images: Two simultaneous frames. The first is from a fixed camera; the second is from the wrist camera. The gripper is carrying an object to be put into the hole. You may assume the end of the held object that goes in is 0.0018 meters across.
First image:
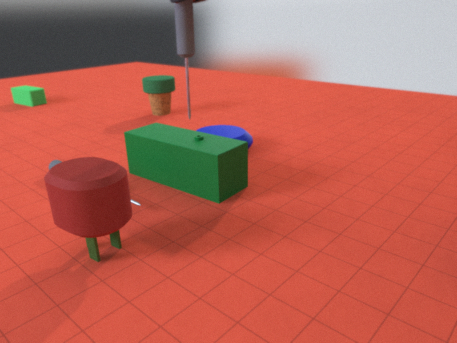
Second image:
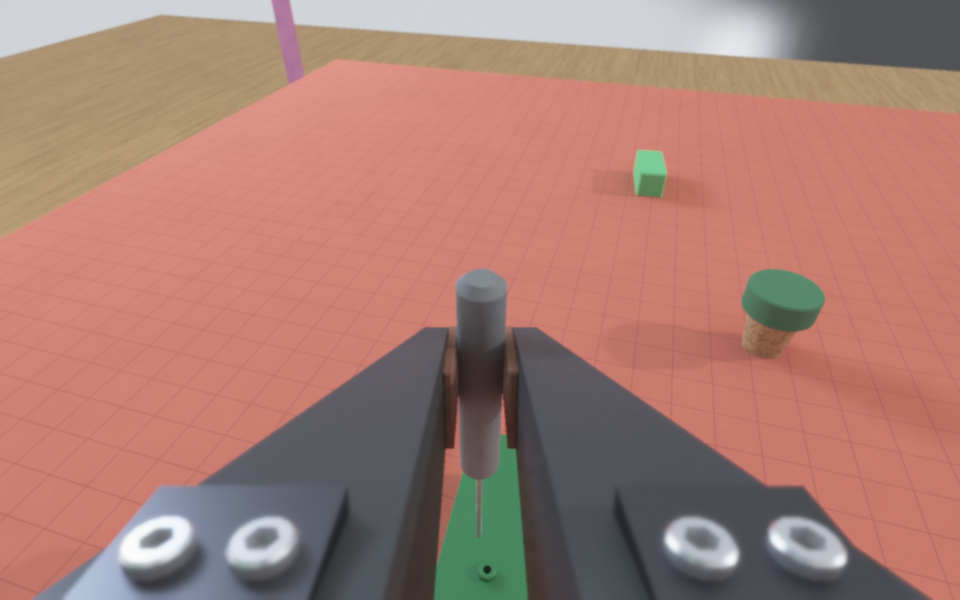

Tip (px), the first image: (189, 120)
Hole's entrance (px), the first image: (198, 136)
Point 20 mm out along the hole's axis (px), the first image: (197, 105)
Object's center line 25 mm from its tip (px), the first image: (187, 79)
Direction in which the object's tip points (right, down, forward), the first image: [0.02, 0.92, 0.38]
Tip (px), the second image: (478, 538)
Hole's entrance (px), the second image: (487, 569)
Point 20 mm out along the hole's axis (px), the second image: (487, 537)
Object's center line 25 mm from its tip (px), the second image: (479, 494)
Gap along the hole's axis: 10.9 mm
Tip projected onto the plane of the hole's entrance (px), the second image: (478, 555)
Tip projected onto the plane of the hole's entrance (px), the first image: (190, 136)
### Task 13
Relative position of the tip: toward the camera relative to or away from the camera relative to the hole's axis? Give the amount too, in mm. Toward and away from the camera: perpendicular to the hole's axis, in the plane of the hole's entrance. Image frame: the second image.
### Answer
Away, 4.4 mm
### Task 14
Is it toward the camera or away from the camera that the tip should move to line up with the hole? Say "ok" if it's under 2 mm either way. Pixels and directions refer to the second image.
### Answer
Toward
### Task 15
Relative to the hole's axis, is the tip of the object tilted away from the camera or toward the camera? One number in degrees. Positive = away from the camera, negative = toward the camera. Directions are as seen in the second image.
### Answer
0
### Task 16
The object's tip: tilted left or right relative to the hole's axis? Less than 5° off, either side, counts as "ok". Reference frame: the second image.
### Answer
ok
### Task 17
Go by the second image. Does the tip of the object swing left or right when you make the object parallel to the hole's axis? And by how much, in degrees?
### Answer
0°
